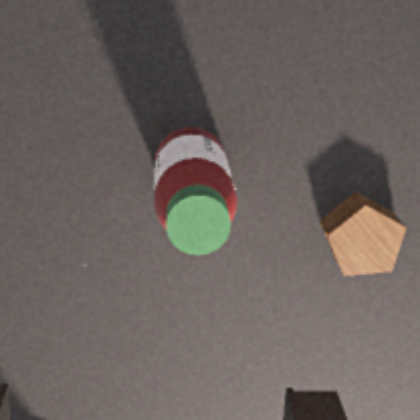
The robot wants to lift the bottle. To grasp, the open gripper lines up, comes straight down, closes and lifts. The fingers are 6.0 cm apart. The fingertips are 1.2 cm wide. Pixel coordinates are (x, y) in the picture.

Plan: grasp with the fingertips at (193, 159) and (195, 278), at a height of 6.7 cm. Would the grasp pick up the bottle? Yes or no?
Yes
